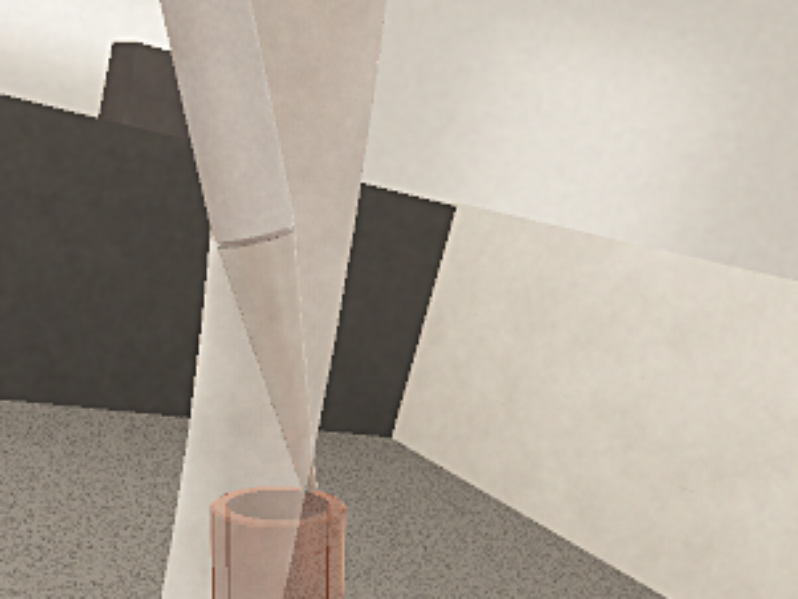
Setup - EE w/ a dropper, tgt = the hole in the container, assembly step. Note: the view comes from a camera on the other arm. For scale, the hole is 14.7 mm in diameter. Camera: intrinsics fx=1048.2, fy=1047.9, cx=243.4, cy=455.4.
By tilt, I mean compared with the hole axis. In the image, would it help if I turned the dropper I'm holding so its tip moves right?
No
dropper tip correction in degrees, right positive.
-12
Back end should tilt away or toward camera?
away
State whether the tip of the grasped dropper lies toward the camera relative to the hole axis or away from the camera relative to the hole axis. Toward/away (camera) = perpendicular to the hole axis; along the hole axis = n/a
Away
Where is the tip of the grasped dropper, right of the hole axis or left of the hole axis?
Right
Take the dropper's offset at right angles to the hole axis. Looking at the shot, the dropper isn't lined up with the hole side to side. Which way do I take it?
Left
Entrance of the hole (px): (278, 504)
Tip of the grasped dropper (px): (309, 490)
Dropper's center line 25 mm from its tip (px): (275, 328)
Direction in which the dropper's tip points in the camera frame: [0.21, 0.92, 0.33]
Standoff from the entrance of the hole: 0.4 mm
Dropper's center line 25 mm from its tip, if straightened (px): (311, 321)
